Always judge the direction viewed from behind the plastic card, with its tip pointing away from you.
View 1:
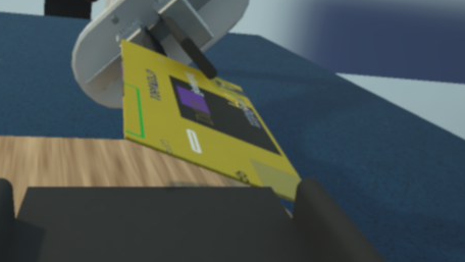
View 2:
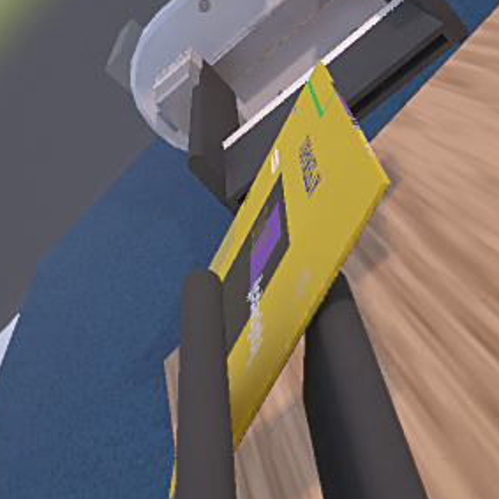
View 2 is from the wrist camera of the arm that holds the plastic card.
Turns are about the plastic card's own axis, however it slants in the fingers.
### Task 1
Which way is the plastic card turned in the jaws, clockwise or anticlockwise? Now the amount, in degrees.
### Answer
Clockwise, 26 deg
